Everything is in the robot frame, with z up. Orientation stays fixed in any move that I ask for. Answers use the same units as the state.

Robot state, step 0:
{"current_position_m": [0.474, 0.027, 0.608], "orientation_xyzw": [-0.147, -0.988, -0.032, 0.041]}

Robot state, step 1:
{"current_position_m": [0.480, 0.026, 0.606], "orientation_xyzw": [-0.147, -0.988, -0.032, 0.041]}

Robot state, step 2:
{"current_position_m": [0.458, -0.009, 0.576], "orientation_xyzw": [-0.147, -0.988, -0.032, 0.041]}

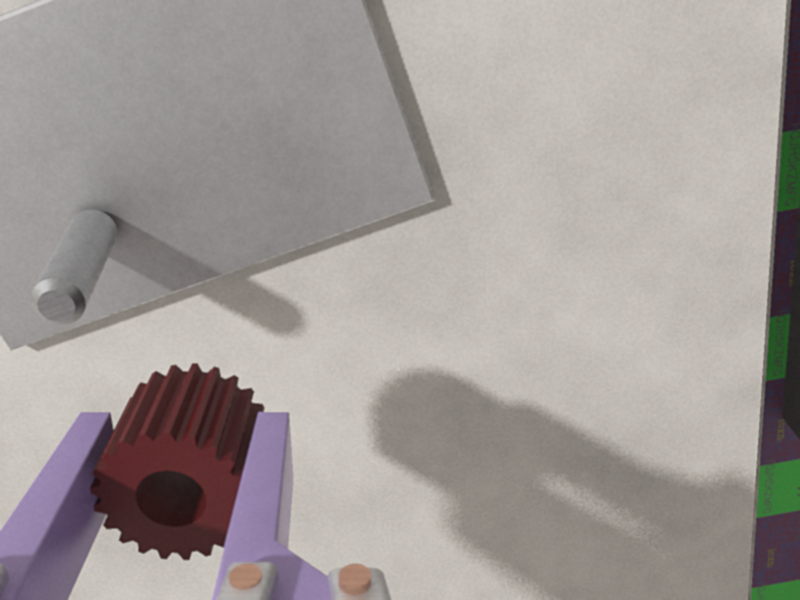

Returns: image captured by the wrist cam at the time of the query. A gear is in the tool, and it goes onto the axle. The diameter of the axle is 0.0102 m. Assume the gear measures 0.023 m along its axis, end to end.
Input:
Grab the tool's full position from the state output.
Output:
[0.458, -0.009, 0.576]

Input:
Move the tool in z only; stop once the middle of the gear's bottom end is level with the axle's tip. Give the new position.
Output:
[0.458, -0.009, 0.568]

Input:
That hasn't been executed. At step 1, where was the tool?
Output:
[0.480, 0.026, 0.606]
